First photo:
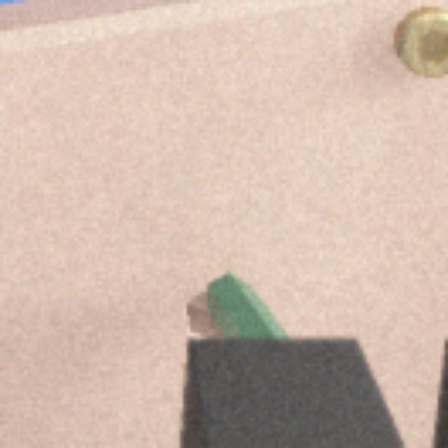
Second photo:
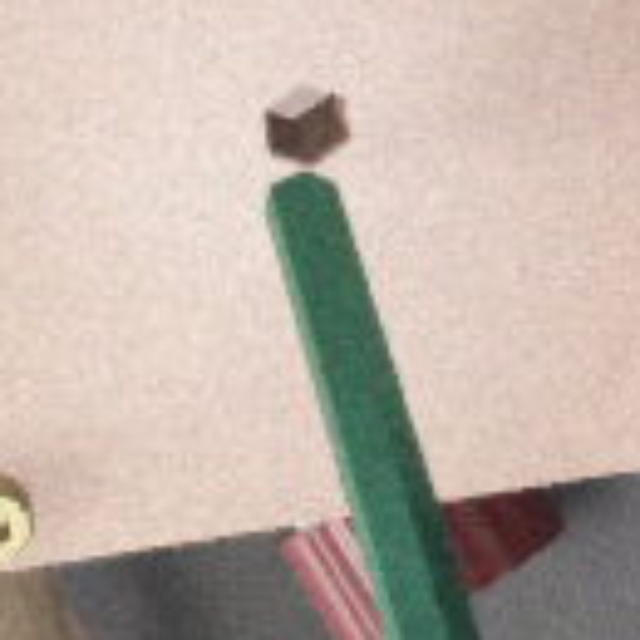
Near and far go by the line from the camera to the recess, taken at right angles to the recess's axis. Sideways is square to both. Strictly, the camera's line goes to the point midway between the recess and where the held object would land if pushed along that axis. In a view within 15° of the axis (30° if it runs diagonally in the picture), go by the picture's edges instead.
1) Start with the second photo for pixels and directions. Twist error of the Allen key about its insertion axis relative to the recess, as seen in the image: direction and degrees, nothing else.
clockwise 10°
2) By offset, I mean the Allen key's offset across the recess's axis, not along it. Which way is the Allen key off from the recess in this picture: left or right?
left
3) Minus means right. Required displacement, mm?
-1.8 mm
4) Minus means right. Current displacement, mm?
1.8 mm
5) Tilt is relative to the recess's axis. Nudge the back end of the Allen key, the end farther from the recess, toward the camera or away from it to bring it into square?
Toward the camera
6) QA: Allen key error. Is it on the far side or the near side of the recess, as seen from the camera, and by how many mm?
Far side, 2.3 mm
